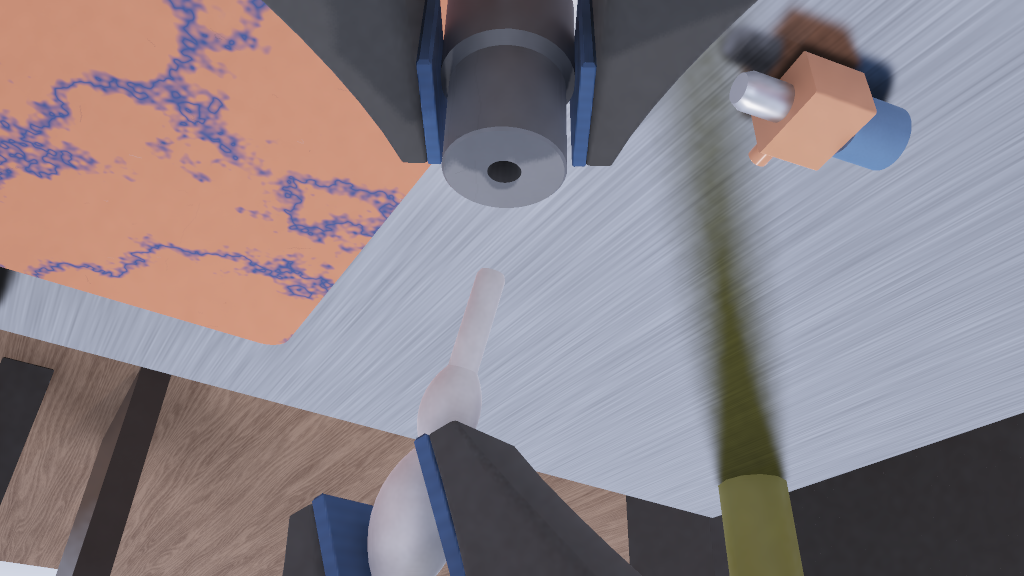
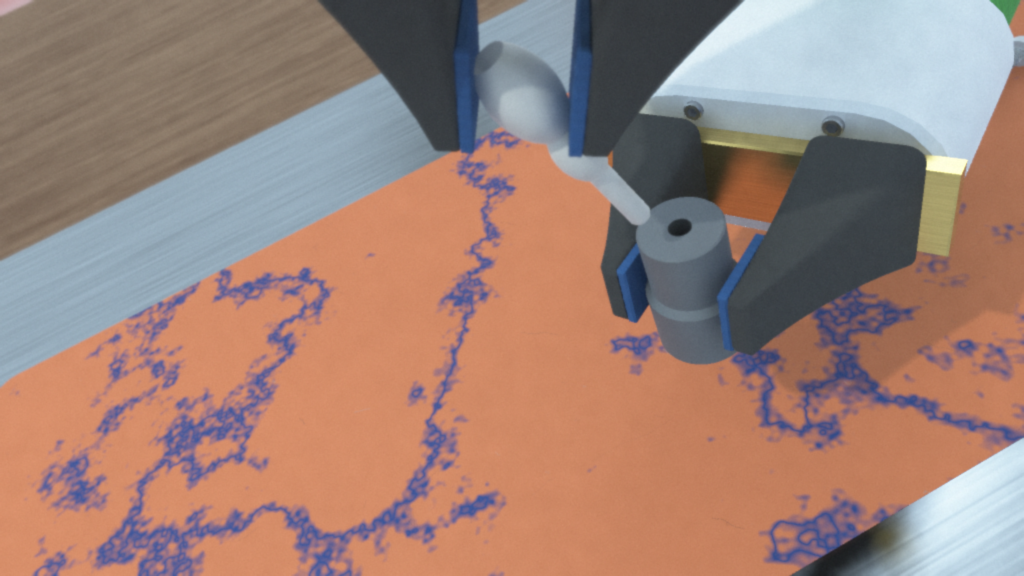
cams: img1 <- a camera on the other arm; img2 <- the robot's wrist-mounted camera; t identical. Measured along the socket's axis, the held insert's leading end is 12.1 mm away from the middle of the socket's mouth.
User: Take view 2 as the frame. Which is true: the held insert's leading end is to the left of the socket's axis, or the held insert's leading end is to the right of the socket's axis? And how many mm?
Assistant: left, 7 mm
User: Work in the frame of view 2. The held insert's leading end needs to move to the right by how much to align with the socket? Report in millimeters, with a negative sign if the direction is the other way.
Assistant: 7
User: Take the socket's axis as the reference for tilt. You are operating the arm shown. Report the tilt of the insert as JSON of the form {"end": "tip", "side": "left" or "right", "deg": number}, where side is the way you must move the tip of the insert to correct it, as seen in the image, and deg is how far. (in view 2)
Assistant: {"end": "tip", "side": "left", "deg": 20}
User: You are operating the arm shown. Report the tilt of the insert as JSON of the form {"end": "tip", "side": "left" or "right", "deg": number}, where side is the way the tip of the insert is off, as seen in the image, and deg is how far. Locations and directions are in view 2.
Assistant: {"end": "tip", "side": "right", "deg": 20}
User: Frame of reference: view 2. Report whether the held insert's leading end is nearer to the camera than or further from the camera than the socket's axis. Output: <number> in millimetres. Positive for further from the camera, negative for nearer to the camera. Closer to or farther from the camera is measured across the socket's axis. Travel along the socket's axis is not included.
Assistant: -7
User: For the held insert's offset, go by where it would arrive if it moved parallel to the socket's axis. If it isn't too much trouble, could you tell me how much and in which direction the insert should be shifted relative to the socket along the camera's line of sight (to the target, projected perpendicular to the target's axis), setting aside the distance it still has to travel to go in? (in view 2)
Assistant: 7 mm away from the camera
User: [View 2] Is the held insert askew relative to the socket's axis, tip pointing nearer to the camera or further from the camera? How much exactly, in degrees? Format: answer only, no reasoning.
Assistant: further, 2°
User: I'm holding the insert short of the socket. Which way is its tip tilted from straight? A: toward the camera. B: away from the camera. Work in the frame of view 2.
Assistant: B
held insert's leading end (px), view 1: [492, 272]
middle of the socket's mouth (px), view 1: [504, 172]
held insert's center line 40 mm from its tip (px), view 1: [410, 537]
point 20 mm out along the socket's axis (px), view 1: [499, 286]
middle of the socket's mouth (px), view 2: [679, 227]
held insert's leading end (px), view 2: [641, 217]
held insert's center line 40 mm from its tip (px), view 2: [513, 84]
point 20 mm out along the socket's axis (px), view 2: [662, 155]
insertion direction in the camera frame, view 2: [0.32, 0.62, 0.71]
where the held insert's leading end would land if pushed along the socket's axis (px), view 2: [653, 257]
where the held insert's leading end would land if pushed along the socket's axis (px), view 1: [495, 208]
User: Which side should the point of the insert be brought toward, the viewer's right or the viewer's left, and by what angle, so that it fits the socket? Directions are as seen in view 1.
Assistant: The viewer's left, 14°
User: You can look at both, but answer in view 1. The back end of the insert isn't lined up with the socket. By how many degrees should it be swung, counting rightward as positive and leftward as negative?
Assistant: +14°
